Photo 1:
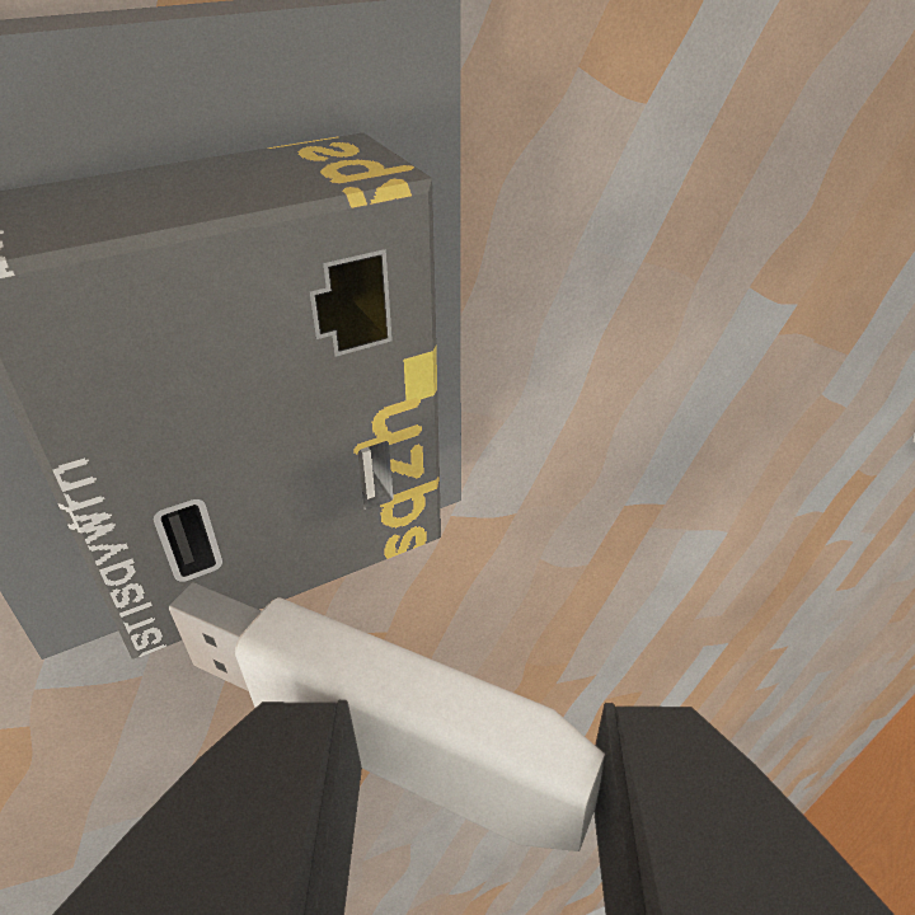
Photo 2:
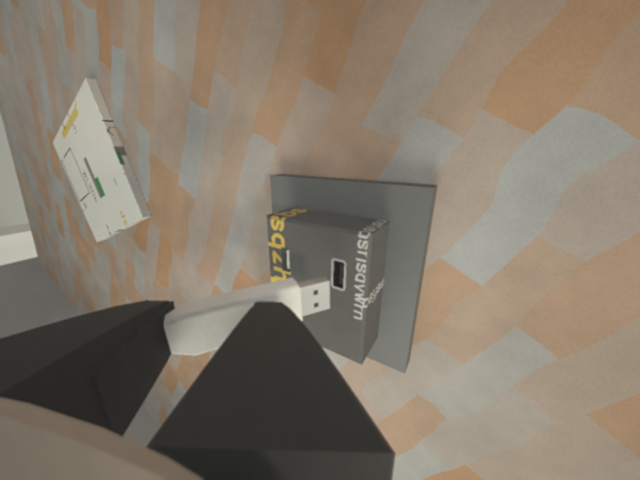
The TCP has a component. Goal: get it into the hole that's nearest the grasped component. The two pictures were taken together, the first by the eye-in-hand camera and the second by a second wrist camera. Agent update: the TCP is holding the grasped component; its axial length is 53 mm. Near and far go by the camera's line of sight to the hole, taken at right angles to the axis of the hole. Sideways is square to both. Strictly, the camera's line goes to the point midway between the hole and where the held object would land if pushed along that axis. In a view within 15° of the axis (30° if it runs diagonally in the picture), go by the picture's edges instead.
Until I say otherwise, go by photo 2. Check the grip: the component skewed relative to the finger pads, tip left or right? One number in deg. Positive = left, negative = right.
-64

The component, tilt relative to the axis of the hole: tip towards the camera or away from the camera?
Towards

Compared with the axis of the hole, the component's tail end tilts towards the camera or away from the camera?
Away

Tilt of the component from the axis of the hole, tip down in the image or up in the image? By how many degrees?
Down, 24 degrees

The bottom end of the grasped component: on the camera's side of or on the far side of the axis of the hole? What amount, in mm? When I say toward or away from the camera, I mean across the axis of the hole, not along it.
Camera's side, 2.0 mm

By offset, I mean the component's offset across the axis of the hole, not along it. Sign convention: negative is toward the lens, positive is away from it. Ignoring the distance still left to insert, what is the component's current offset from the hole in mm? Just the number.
-2.0
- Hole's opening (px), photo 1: (189, 541)
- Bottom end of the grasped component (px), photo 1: (192, 624)
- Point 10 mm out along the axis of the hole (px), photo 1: (207, 589)
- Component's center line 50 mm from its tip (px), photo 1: (563, 790)
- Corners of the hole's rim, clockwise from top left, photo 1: (159, 515), (197, 503), (216, 565), (181, 577)
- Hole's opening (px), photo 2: (338, 274)
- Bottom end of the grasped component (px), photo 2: (327, 292)
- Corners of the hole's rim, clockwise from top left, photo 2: (333, 259), (344, 262), (343, 289), (332, 285)
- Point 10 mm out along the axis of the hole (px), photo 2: (326, 284)
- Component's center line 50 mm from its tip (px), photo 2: (180, 331)
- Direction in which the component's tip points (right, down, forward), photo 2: [0.91, -0.16, 0.37]
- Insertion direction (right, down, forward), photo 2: [0.52, -0.28, 0.80]
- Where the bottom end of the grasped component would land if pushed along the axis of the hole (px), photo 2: (344, 276)
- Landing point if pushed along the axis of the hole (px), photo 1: (167, 549)

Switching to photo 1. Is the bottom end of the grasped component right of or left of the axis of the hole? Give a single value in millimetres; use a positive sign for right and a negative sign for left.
-3.1

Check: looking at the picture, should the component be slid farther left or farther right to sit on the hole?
Farther right
